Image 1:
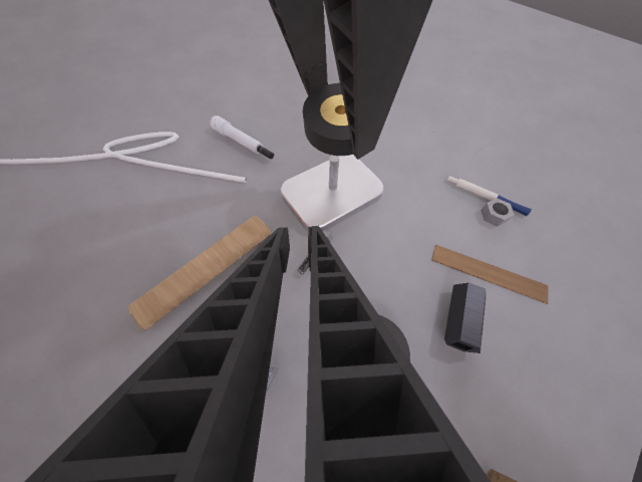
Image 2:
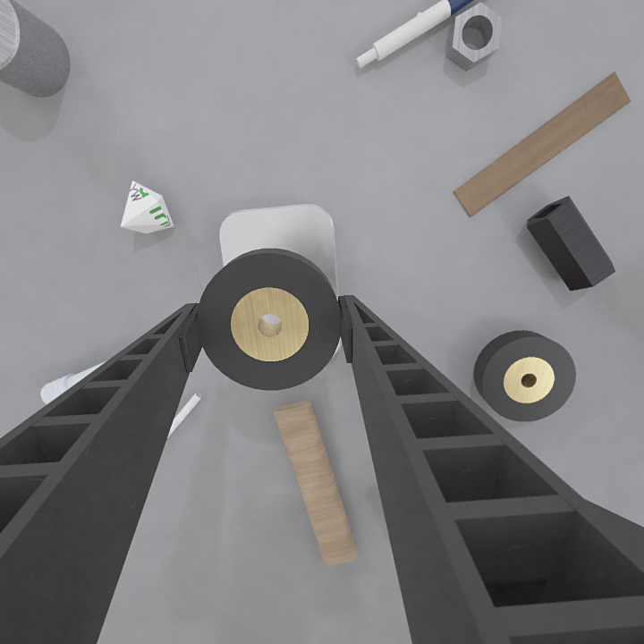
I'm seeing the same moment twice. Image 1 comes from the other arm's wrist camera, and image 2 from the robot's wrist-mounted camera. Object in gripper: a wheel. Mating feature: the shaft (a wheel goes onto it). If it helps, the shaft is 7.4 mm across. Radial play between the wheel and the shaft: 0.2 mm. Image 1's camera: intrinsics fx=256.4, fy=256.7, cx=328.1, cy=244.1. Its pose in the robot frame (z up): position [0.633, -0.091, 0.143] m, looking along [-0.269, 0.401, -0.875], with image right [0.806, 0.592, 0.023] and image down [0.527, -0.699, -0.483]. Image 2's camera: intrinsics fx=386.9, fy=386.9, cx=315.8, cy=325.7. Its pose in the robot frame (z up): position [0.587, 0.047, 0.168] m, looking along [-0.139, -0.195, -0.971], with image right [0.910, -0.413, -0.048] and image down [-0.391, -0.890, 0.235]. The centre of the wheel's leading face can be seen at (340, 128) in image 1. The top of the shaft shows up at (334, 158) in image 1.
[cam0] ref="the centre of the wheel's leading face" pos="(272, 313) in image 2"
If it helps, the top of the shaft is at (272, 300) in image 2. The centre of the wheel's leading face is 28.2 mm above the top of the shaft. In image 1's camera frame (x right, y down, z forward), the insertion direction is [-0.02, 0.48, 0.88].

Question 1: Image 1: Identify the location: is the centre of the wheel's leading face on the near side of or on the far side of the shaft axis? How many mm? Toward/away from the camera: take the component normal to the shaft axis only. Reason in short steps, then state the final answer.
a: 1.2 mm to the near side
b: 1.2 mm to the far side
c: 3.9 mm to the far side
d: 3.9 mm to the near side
Image 1: leading end at (340, 128), shaft at (334, 158)
Image 2: leading end at (272, 313), shaft at (272, 300)
Let g be the gap along the axis, d the offset away from image 1's camera, and s the offset to the right in image 1
s ≈ 2.5 mm
In image 1 it looks 18.2 mm out along the axis: 0.74 g + 0.68 d - 0.01 s = 18.2
In image 2 it looks 3.3 mm across the axis (right is positive): -0.98 d - 0.19 s = 3.3
Solving: g = 28.2 mm, d = -3.9 mm
Final answer: d

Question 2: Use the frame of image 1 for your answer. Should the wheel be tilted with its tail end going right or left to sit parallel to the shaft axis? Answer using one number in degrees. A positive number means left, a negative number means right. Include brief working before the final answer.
Leading end at (340, 128)
10 mm back along its center line: (340, 115)
If it were straight, that would be at (341, 113)
The difference has a component of 0.2 px left
At about 1.66 px/mm, that's 0.2 / 1.66 = 0.1 mm
Its tail end leans asin(0.1 / 10) = 1° that way, so its leading end points right
Final answer: -1

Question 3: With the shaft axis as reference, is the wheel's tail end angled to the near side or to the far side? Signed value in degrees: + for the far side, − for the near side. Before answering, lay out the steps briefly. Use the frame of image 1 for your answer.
Leading end at (340, 128)
10 mm back along its center line: (340, 115)
If it were straight, that would be at (341, 113)
The difference has a component of 1.3 px to the near side
At about 1.05 px/mm, that's 1.3 / 1.05 = 1.2 mm
Its tail end leans asin(1.2 / 10) = 7° that way, so its leading end points to the far side
Final answer: -7

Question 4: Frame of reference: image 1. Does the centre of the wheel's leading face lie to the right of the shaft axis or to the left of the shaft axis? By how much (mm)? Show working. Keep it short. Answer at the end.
Leading end at (340, 128), shaft at (334, 158)
Gap along the axis ≈ 28.2 mm
Pushed straight on, it lands at (337, 162)
Its miss has a component of 3.5 px right
Scale that way ≈ 1.36 px/mm
Offset = 3.5 / 1.36 = 2.6 mm
Final answer: right, 2.6 mm
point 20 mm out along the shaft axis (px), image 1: (335, 135)
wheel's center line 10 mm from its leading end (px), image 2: (270, 322)
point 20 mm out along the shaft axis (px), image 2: (263, 309)
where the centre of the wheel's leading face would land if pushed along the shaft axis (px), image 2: (283, 300)

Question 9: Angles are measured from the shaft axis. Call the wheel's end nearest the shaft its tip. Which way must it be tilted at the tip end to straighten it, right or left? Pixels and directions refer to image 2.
right

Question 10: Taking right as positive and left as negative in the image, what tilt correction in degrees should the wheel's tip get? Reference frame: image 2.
6°
